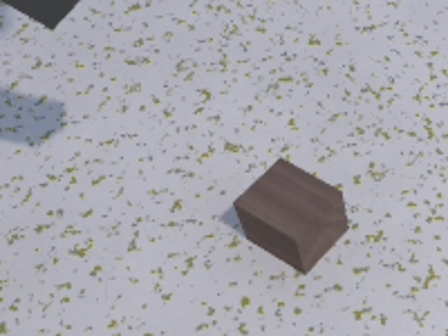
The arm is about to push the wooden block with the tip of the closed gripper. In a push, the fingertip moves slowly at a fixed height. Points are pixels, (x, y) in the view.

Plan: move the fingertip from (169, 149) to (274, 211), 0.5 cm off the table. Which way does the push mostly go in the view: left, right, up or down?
right

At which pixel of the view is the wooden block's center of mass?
(293, 216)

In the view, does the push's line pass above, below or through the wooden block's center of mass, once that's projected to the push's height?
Through it

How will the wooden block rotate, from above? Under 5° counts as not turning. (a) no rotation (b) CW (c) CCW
a
